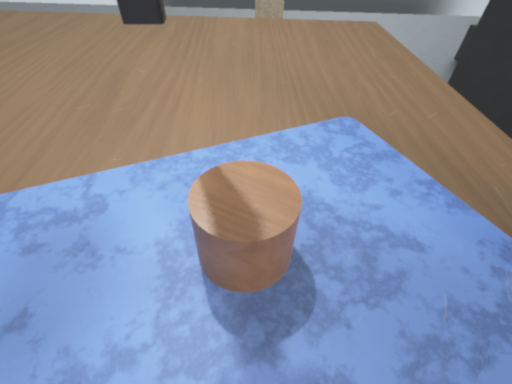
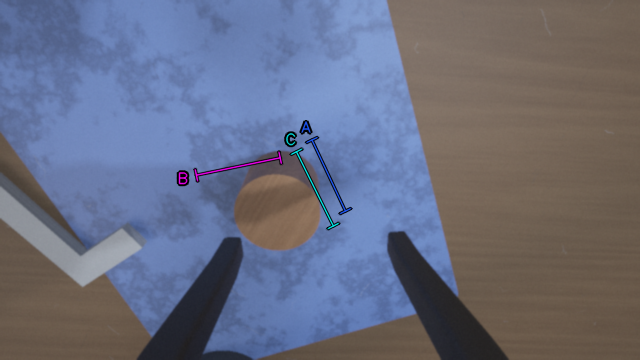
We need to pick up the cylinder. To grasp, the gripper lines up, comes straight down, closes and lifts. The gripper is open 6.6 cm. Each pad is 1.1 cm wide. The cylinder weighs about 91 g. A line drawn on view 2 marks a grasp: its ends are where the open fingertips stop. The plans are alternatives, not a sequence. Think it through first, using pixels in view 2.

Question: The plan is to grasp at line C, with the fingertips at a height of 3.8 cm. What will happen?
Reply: Open fingertips: (296, 151) and (333, 226)
Way in: clear.
The fingers overlap it by 1.3 cm from their tips.
They meet a corner or a slope.
That's too steep for friction to hold.
Answer: It slips out as the fingers close.

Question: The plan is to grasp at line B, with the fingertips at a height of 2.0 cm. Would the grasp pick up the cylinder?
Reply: Open fingertips: (196, 175) and (280, 157)
Way in: a finger hits the cylinder at (290, 177).
Answer: No.
